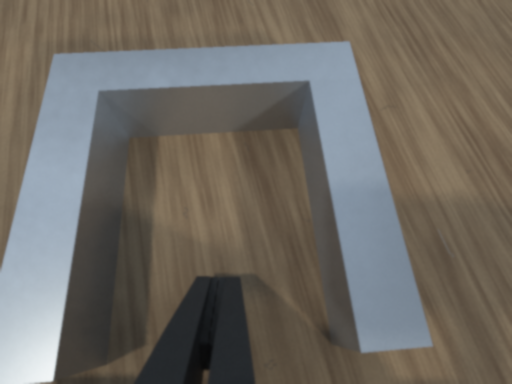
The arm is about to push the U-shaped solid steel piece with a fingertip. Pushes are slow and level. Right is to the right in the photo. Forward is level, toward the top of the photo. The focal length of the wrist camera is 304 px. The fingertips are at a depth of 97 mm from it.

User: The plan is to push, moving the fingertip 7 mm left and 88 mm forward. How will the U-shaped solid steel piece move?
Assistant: It slides along with almost no turn.

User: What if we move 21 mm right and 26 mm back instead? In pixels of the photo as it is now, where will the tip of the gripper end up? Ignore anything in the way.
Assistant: (289, 381)

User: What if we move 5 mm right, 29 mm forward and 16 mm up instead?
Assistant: (234, 184)

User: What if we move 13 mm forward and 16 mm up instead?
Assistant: (216, 236)
